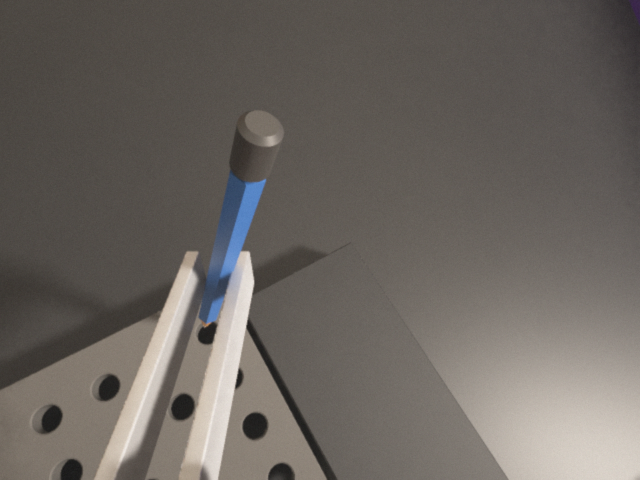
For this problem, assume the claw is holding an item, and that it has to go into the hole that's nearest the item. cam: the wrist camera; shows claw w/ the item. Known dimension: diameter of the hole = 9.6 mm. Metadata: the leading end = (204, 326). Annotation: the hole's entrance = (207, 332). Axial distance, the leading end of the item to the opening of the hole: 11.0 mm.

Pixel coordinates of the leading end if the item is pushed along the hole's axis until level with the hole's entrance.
(207, 331)
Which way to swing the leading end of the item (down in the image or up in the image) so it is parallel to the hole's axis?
up
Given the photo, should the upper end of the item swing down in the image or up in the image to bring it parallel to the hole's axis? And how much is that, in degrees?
down, 5°
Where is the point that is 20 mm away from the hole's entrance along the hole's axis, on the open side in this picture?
(202, 322)
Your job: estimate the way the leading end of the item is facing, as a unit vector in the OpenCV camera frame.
[-0.32, 0.46, 0.83]
